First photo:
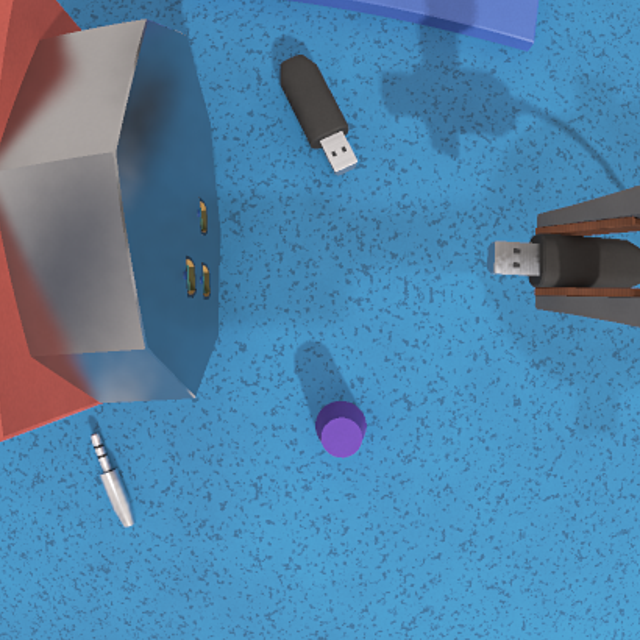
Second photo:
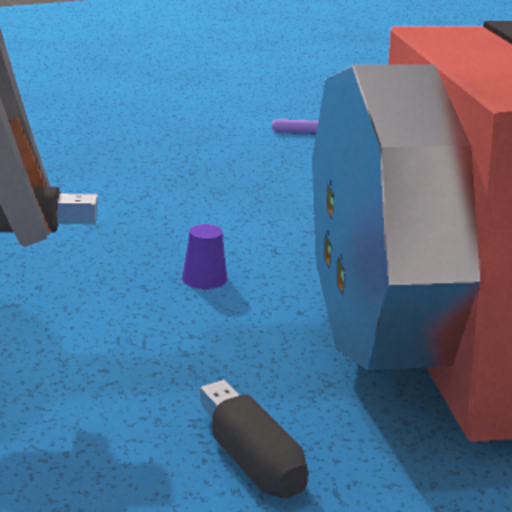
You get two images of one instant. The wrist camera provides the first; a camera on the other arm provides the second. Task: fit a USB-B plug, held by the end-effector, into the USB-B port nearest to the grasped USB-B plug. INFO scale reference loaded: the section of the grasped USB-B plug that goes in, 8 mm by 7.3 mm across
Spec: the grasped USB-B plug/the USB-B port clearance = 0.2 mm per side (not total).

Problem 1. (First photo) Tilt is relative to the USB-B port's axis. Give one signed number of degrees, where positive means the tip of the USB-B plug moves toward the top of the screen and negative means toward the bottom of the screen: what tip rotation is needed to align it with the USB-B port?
-5
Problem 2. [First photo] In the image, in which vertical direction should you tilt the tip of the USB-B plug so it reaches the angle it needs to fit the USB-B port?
Down
